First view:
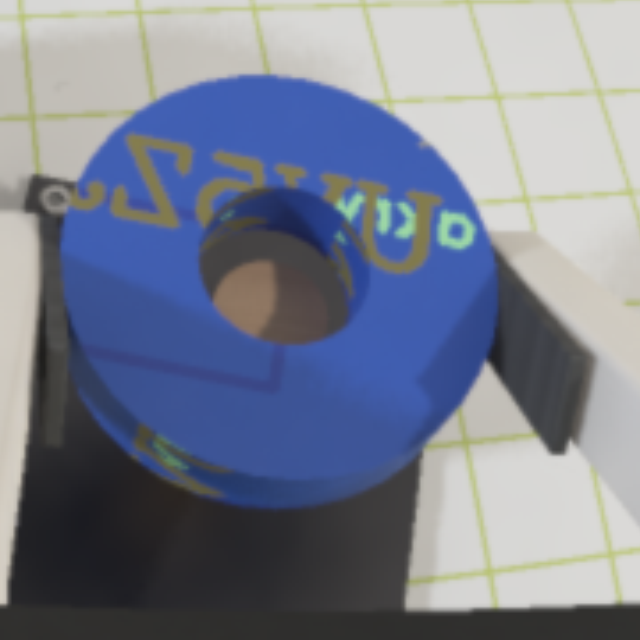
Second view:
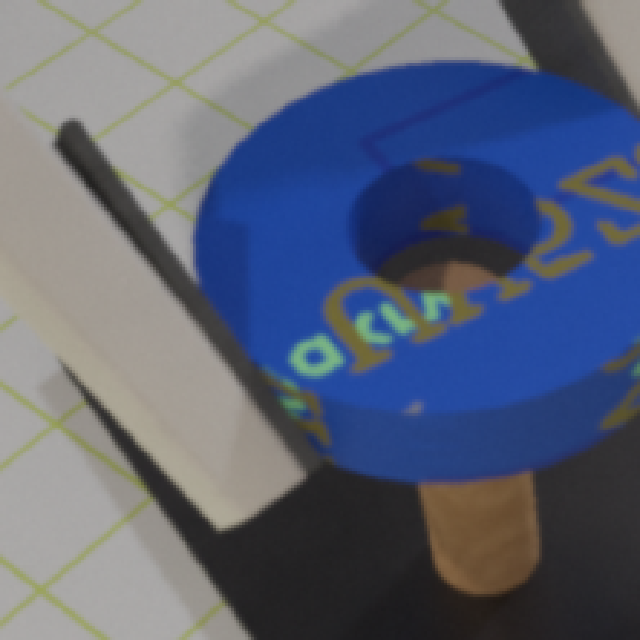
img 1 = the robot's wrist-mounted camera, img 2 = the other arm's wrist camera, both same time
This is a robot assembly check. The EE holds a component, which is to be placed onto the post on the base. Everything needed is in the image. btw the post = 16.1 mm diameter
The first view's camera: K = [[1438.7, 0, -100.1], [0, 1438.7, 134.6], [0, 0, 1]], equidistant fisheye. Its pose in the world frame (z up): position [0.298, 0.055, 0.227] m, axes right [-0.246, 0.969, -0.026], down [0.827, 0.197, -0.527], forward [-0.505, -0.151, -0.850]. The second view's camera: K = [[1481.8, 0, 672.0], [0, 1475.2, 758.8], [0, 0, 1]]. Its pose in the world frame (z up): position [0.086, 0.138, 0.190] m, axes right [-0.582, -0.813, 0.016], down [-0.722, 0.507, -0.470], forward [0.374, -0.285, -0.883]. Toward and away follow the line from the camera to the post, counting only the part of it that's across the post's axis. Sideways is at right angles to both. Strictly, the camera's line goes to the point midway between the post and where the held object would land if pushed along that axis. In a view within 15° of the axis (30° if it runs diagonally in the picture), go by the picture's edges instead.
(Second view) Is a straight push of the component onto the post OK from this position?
Yes. It's lined up and straight, so slide it straight on.
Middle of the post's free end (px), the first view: (270, 314)
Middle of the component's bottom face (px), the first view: (266, 304)
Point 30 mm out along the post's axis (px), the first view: (321, 206)
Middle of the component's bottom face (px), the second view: (456, 300)
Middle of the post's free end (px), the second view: (448, 310)
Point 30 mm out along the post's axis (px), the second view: (415, 101)
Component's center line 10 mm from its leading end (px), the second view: (446, 237)
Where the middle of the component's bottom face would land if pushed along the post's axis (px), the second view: (457, 309)
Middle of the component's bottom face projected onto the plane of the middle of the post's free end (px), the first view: (264, 308)

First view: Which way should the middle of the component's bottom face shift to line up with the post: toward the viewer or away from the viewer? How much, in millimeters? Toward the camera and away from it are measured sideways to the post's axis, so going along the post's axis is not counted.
0.4 mm toward
